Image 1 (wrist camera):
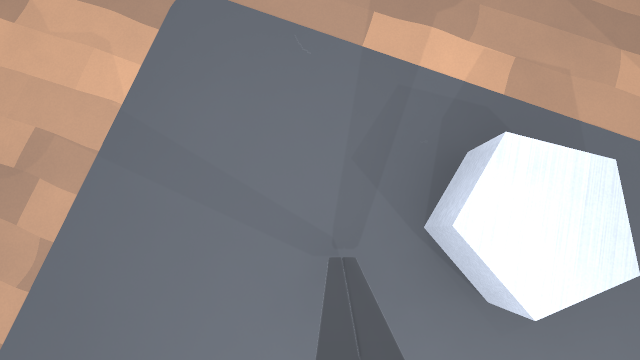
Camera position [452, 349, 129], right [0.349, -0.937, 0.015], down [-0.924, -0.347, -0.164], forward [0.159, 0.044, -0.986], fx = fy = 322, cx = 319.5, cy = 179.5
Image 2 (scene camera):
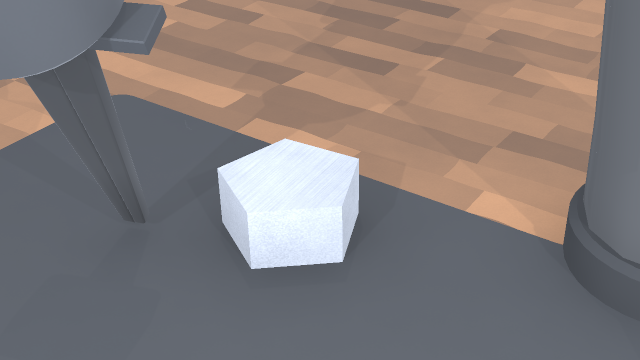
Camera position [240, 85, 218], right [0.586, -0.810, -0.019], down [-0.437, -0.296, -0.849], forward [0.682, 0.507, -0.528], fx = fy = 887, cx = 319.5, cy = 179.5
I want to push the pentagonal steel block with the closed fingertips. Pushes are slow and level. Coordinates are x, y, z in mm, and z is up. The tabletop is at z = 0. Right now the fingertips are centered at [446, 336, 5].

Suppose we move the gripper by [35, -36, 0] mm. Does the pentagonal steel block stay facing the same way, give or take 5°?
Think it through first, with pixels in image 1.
The push goes from [341, 262] to [458, 209].
In image 1, it goes mostly right.
The center of mass is at [522, 221]. Projected to the push's height, it's at [509, 222].
The push's line passes above the center of mass.
Pushing right, above the center of mass, turns it clockwise.
Answer: No.
